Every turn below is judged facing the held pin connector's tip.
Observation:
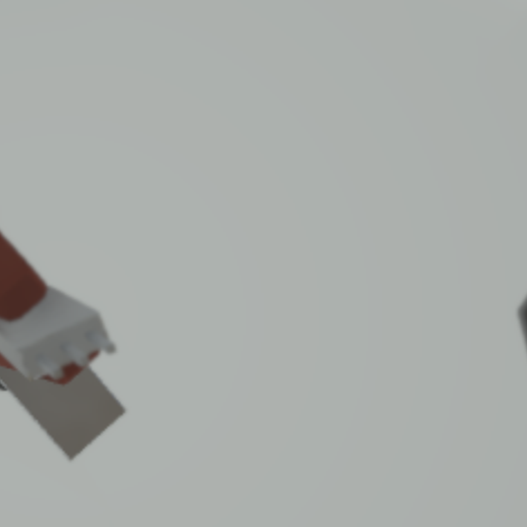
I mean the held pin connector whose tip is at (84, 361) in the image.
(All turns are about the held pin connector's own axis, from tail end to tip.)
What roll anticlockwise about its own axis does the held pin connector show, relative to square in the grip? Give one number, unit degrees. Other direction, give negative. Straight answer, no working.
-17
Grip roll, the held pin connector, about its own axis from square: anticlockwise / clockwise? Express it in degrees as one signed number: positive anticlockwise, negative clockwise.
-17
